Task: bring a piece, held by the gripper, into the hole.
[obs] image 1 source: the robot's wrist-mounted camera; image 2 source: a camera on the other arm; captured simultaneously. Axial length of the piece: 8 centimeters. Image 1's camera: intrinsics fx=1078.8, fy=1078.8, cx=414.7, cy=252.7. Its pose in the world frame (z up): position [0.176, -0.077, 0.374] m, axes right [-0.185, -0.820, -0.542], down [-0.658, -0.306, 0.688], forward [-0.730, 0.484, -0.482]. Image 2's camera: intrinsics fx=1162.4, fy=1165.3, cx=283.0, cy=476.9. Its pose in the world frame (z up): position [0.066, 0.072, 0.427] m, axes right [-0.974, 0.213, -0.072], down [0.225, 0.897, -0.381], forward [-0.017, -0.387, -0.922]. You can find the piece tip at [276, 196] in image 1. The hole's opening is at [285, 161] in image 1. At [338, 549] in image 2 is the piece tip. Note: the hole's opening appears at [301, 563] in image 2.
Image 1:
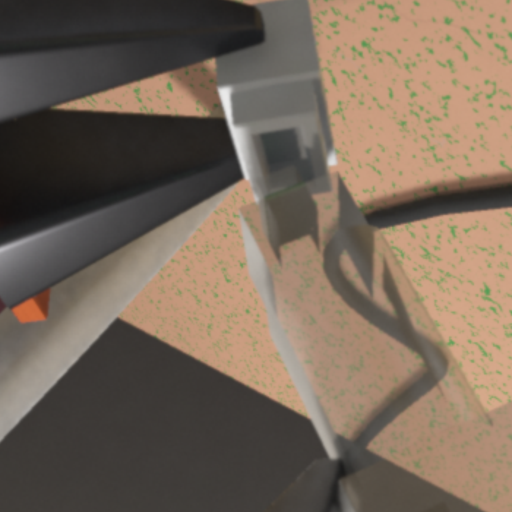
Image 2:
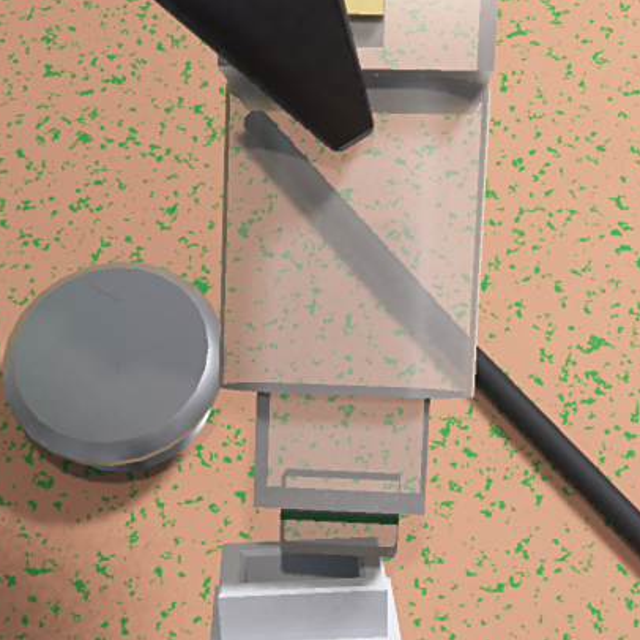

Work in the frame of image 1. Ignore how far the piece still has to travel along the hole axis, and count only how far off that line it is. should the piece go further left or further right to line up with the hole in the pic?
further right

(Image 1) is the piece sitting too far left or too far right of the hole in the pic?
too far left

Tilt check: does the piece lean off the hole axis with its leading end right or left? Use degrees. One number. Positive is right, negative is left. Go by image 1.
-17

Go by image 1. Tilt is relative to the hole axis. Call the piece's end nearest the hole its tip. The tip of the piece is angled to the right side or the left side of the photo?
It is angled to the left side.

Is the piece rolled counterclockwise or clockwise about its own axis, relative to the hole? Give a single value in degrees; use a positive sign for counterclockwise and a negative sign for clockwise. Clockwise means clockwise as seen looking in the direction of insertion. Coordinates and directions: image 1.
-5

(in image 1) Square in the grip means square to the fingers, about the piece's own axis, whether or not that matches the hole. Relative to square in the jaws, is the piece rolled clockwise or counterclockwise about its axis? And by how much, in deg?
7 degrees clockwise

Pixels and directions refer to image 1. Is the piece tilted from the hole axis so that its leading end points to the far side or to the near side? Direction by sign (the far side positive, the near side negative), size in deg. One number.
-3

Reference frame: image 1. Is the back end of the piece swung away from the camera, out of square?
Yes

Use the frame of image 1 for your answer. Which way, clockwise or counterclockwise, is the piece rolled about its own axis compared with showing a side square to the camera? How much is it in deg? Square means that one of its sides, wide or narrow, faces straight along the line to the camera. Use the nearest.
12 degrees clockwise

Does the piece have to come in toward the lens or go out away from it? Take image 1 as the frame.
in

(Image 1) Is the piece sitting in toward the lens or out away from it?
out
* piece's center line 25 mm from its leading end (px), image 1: [342, 320]
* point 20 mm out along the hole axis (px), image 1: [298, 264]
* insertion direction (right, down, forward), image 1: [-0.17, -0.81, 0.56]
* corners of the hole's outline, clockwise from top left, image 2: [244, 552], [356, 547], [360, 575], [243, 580]
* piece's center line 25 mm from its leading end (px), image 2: [347, 337]
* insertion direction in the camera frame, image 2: [0.05, 0.90, 0.42]
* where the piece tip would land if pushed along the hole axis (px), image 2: [339, 571]
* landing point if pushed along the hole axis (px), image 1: [275, 181]

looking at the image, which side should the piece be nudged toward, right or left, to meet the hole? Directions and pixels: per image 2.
left

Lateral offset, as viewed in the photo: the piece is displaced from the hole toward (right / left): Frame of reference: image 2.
Right

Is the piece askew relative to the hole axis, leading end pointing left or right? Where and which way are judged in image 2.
left
